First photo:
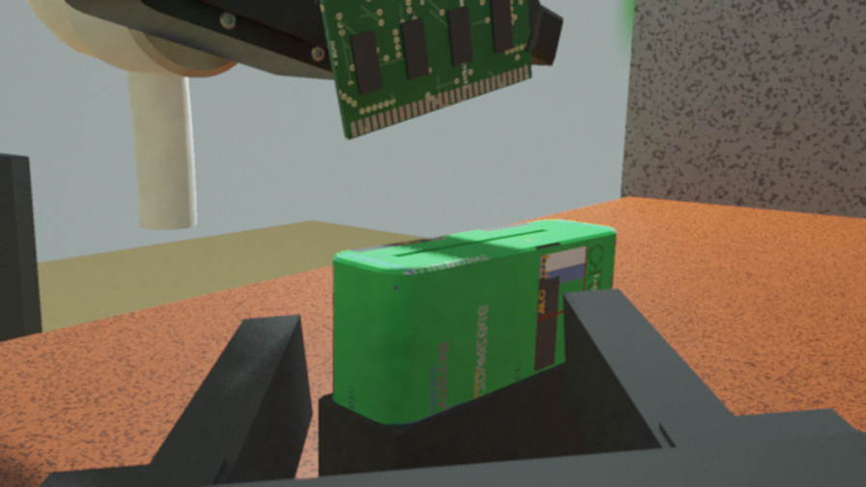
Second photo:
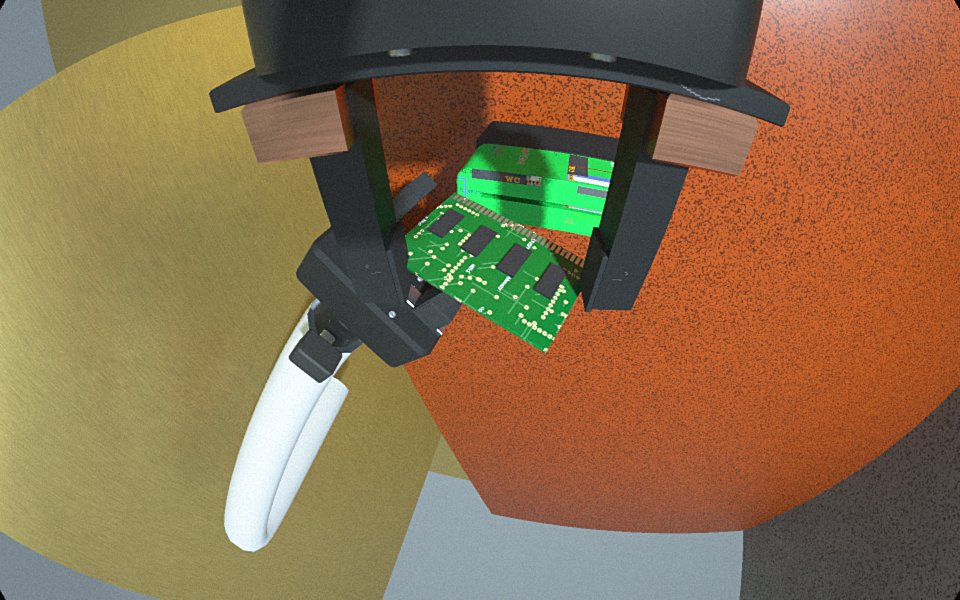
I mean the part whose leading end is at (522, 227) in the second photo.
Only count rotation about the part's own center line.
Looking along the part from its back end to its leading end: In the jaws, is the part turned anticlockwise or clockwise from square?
Clockwise
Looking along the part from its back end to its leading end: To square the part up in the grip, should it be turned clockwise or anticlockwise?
Anticlockwise
